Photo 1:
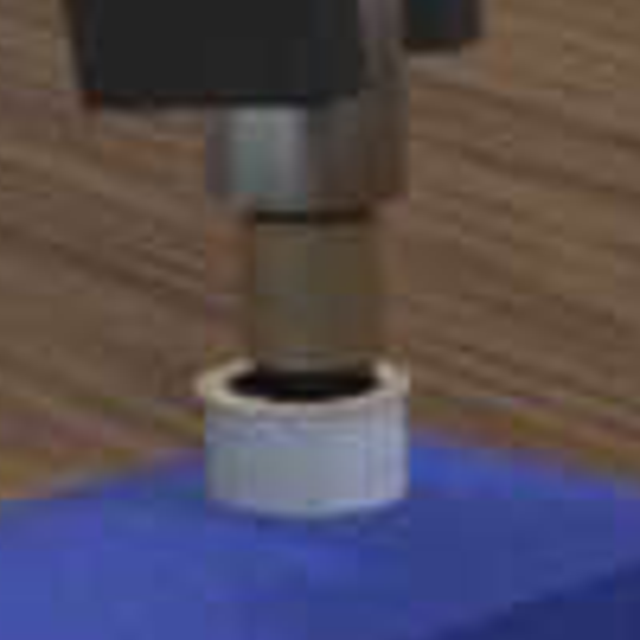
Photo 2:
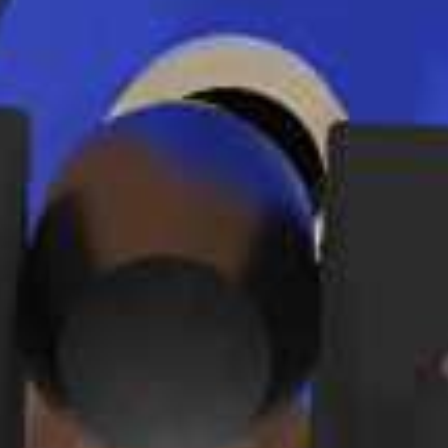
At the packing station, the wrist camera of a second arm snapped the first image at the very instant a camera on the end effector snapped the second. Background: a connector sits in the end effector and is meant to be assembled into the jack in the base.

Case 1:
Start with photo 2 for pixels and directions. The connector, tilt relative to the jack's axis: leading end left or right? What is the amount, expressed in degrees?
0°
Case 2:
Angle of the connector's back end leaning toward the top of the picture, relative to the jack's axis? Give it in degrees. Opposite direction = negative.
0
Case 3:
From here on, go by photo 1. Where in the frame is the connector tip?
(316, 372)
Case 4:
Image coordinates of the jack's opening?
(303, 383)
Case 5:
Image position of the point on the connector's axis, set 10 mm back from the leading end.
(310, 242)
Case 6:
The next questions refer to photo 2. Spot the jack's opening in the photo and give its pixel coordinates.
(226, 183)
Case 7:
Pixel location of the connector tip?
(180, 183)
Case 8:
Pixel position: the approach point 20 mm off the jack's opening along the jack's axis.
(223, 268)
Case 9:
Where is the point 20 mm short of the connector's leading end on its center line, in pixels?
(173, 267)
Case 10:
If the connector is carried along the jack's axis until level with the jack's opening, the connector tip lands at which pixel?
(181, 183)
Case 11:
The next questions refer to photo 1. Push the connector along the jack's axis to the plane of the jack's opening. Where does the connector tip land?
(316, 375)
